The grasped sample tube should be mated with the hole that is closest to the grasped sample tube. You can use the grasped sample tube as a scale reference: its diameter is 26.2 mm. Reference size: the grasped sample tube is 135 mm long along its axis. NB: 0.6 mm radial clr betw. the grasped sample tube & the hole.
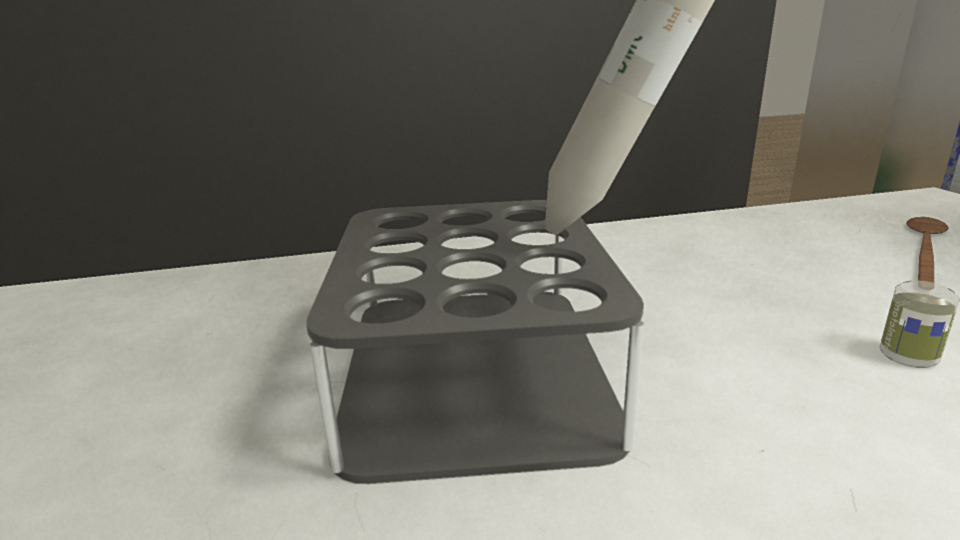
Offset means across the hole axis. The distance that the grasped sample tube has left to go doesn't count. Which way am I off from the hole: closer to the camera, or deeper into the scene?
Deeper into the scene.
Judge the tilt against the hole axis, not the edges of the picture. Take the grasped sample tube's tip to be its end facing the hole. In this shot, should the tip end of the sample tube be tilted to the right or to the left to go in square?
It should be tilted to the right.
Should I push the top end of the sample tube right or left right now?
Left
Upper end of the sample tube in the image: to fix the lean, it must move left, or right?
left
